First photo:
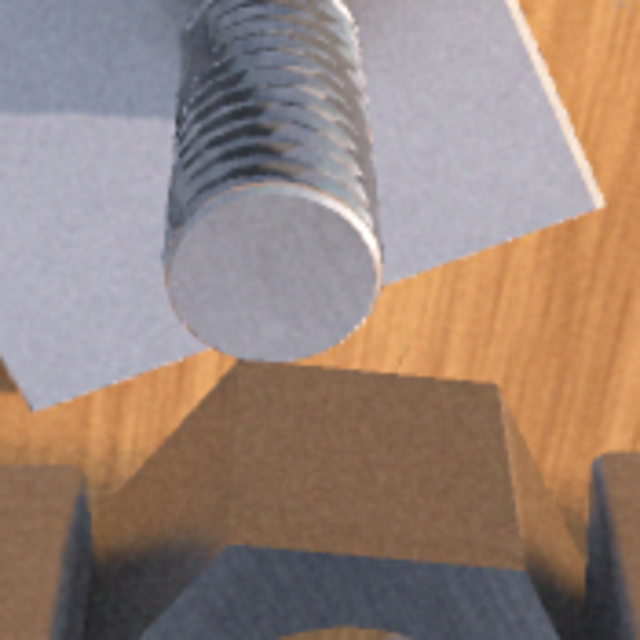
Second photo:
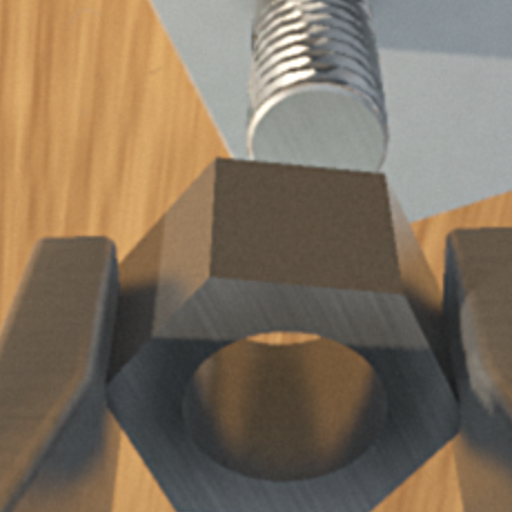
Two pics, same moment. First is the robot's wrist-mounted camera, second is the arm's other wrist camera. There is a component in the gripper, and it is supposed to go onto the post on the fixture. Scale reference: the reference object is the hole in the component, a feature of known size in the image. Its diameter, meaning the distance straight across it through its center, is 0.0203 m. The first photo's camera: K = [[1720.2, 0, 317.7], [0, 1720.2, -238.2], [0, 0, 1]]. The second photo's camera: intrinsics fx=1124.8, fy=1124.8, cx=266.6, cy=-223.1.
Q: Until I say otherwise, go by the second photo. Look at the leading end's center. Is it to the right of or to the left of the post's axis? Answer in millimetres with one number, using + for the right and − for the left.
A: -4.7
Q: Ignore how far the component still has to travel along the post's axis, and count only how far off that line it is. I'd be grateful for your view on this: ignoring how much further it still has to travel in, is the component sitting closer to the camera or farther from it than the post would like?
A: closer
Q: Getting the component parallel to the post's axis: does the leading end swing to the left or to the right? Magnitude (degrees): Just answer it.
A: right, 1.3°
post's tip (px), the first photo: (273, 280)
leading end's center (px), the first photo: (339, 540)
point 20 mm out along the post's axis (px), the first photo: (274, 449)
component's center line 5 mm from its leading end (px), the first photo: (341, 595)
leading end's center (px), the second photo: (281, 276)
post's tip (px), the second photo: (317, 146)
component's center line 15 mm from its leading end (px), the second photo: (284, 391)
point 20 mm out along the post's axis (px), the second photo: (322, 255)
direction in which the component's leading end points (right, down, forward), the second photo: [-0.01, -0.36, 0.93]
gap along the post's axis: 26.3 mm
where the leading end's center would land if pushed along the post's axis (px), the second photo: (282, 128)
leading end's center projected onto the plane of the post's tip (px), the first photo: (327, 305)
